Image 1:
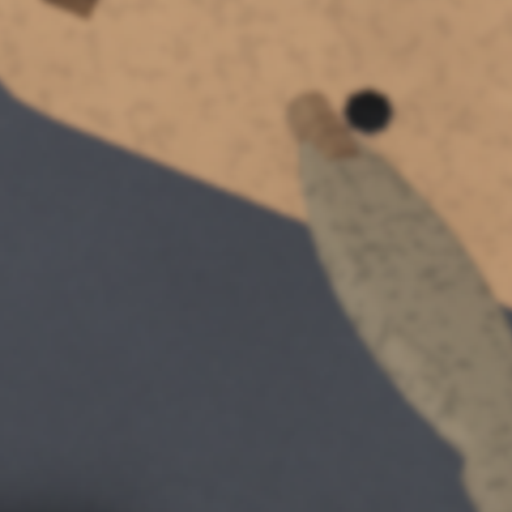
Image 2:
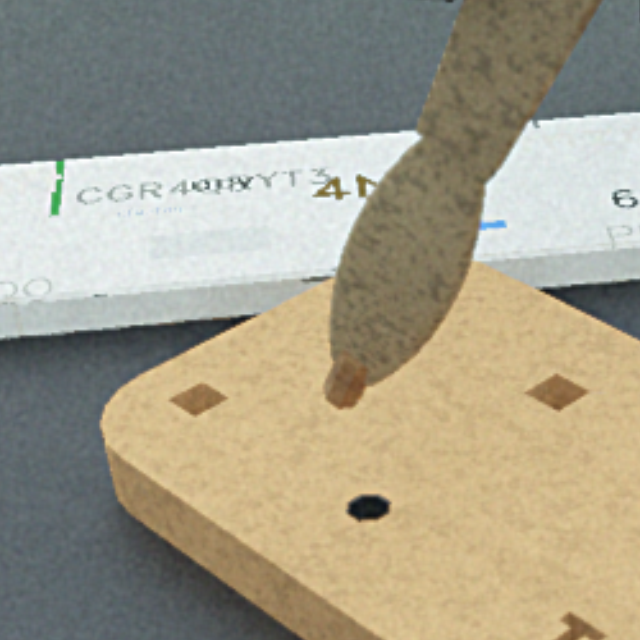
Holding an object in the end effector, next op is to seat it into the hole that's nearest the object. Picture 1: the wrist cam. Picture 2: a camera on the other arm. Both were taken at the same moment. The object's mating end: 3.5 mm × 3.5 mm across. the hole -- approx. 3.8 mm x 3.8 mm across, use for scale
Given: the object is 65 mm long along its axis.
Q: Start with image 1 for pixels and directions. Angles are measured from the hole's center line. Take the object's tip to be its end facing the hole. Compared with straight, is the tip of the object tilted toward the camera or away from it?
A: The tip is tilted 9° toward the camera.
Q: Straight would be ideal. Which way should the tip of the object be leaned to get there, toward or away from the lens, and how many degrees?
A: Away from the lens, 9°
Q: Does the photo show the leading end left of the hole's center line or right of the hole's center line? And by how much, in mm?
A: 4.9 mm left
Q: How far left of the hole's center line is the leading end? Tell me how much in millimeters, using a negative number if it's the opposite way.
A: 4.9
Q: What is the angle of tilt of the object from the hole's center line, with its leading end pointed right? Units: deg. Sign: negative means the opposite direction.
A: -30
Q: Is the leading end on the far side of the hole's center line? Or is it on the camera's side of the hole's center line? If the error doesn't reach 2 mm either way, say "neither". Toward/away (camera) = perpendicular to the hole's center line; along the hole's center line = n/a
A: Camera's side
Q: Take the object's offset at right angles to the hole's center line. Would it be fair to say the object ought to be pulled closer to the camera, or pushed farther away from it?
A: pushed
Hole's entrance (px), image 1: (368, 112)
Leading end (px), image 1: (305, 108)
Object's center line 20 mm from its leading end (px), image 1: (405, 276)
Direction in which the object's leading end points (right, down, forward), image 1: [-0.46, -0.50, 0.73]
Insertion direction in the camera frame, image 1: [-0.02, -0.28, 0.96]
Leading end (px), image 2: (341, 393)
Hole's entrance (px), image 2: (368, 507)
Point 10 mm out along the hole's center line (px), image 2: (360, 421)
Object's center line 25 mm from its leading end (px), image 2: (413, 243)
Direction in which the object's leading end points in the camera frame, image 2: [-0.31, 0.37, 0.87]
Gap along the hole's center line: 9.4 mm
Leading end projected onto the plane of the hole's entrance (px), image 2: (349, 472)
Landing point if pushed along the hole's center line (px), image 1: (320, 63)
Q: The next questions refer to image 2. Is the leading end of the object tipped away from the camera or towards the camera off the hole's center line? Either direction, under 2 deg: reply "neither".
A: Away
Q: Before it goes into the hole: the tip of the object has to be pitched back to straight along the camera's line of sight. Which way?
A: Toward the lens
